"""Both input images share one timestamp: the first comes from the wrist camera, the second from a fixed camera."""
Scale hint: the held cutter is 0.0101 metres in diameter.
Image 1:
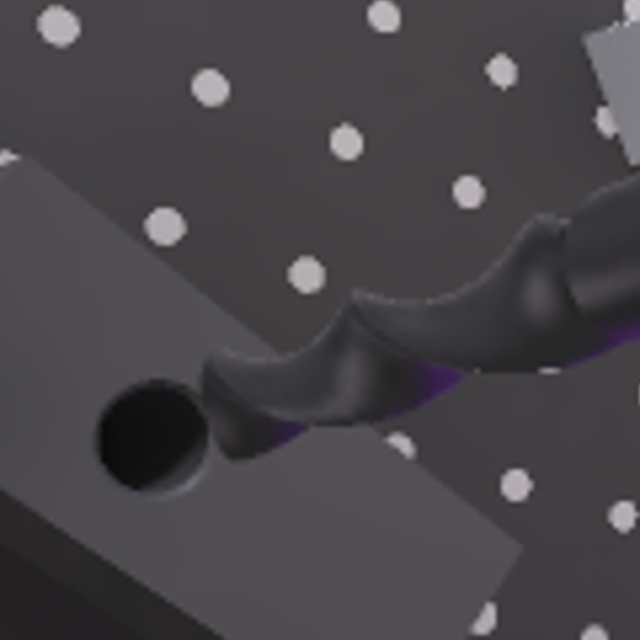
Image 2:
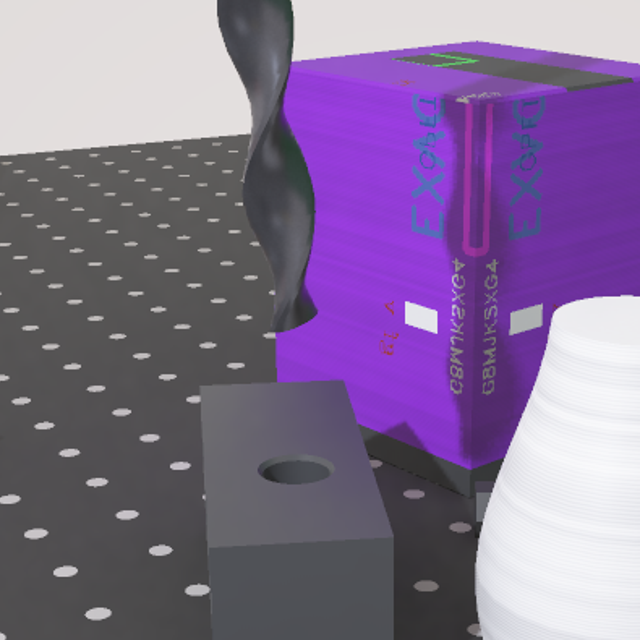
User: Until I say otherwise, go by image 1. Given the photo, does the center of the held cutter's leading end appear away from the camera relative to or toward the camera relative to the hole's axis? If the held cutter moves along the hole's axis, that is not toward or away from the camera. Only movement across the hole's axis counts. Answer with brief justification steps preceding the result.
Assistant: Image 1: leading end at (228, 404), hole at (157, 440)
Image 2: leading end at (294, 320), hole at (296, 468)
Let g be the gap along the axis, d the offset away from image 1's camera, and s the offset downward in image 1
s ≈ -2.9 mm
In image 1 it looks 5.5 mm out along the axis: 0.34 g + 0.94 d + 0.02 s = 5.5
In image 2 it looks 21.6 mm out along the axis: 0.92 g + 0.28 d + 0.27 s = 21.6
Solving: g = 25.3 mm, d = -3.2 mm
Answer: Toward
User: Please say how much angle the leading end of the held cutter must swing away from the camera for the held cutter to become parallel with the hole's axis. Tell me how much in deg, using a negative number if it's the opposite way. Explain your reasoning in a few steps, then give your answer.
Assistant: If it were straight, the held cutter would be seen about 22° from end-on
It's seen about 24° from end-on
Its rear end leans 24 - 22 = 2° away from the camera, so its leading end points toward the camera
Answer: 2
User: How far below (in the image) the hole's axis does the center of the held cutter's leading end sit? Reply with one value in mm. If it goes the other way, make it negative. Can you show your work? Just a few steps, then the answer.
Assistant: Leading end at (228, 404), hole at (157, 440)
Gap along the axis ≈ 25.3 mm
Pushed straight in, it lands at (121, 411)
Its miss has a component of 29.9 px up in the image
Scale that way ≈ 10.36 px/mm
Offset = 29.9 / 10.36 = 2.9 mm
Answer: -2.9
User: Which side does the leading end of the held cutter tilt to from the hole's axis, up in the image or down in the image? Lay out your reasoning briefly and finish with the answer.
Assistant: Leading end at (228, 404)
50 mm back along its center line: (546, 294)
If it were straight, that would be at (541, 384)
The difference has a component of 90.6 px up in the image
At about 15.2 px/mm, that's 90.6 / 15.2 = 6.0 mm
Its rear end leans asin(6.0 / 50) = 7° that way, so its leading end points down in the image
Answer: Down
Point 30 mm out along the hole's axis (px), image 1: (291, 435)
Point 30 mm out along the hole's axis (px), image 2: (292, 281)
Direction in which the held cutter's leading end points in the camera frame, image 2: [0.08, 0.89, 0.44]
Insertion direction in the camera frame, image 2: [-0.01, 0.93, 0.37]
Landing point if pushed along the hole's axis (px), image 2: (297, 480)
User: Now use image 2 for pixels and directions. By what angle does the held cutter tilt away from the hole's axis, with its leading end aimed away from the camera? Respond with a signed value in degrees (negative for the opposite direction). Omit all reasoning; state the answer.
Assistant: 4
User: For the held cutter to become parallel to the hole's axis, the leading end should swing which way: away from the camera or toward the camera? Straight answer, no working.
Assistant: Toward
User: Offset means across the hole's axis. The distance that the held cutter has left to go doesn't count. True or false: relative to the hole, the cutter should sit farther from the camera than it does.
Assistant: True
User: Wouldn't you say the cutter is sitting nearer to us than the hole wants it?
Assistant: Yes
